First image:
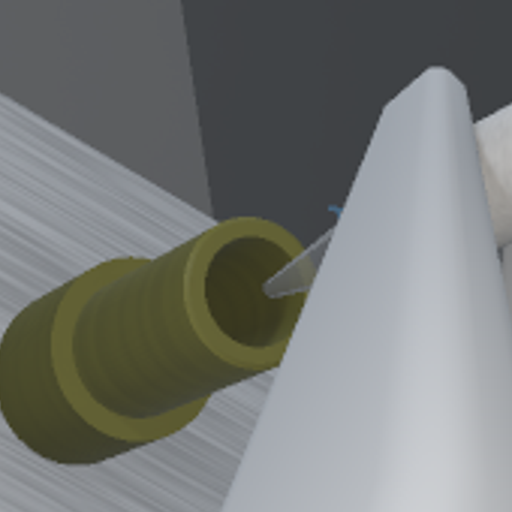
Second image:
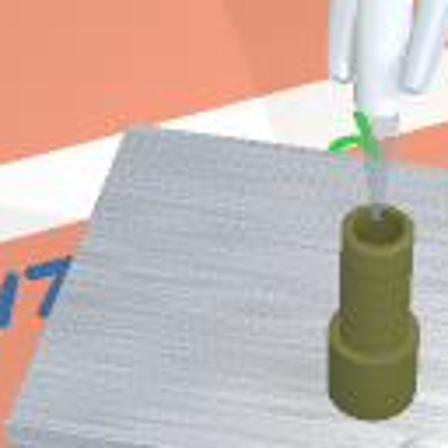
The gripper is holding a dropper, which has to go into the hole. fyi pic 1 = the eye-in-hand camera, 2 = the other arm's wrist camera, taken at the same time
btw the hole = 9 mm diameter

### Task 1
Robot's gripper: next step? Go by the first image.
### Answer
It's lined up and straight, so push it straight in.
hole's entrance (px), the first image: [255, 291]
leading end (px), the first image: [270, 289]
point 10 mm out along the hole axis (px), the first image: [308, 265]
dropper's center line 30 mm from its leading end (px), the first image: [450, 203]
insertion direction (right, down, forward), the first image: [-0.44, 0.39, 0.81]
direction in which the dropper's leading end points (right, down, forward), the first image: [-0.43, 0.39, 0.81]
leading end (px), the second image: [375, 217]
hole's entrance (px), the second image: [377, 227]
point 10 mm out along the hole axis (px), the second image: [379, 183]
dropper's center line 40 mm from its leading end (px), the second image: [383, 27]
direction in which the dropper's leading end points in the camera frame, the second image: [-0.04, 0.69, 0.72]
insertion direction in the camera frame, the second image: [-0.04, 0.70, 0.72]
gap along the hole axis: 2.2 mm
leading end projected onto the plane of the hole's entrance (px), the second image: [375, 226]
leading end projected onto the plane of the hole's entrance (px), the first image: [259, 294]
